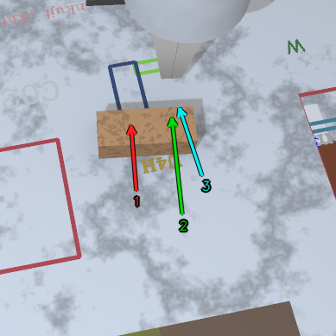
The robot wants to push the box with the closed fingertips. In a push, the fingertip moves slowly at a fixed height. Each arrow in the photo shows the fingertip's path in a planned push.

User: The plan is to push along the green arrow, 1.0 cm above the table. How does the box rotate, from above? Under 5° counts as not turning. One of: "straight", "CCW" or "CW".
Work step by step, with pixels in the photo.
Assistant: The push goes from [182, 213] to [172, 118].
In the photo, it goes mostly up.
The center of mass is at [145, 132].
The push's line passes right of the center of mass.
Pushing up, right of the center of mass, turns it counterclockwise.
Answer: CCW
